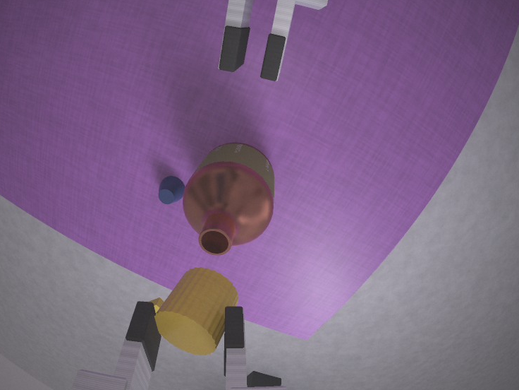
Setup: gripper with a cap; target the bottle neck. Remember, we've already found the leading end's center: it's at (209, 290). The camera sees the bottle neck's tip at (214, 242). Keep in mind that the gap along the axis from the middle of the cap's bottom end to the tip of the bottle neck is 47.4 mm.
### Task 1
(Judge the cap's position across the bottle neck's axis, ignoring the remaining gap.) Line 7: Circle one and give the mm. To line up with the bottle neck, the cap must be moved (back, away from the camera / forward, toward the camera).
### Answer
Back, away from the camera, 11.3 mm

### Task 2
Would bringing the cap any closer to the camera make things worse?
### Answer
Yes

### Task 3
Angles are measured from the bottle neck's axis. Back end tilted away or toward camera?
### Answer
away

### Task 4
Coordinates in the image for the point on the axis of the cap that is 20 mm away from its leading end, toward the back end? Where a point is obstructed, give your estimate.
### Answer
(189, 325)

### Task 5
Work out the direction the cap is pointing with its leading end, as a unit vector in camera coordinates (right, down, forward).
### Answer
[0.34, -0.45, 0.83]

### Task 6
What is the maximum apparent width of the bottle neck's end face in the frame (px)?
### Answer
34 px

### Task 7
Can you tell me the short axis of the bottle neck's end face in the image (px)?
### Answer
27 px

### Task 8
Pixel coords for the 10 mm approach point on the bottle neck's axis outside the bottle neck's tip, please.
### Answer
(211, 253)

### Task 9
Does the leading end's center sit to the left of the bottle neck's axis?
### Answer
no

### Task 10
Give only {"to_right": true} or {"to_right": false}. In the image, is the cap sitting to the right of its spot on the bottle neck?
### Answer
{"to_right": true}

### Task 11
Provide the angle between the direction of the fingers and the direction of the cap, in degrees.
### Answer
20°

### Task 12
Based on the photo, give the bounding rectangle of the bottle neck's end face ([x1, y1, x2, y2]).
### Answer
[198, 228, 231, 255]

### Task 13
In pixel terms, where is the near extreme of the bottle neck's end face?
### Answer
(218, 229)

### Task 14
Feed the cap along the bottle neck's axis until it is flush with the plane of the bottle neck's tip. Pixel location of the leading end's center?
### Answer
(227, 229)

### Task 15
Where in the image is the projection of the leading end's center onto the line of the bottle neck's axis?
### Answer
(193, 303)
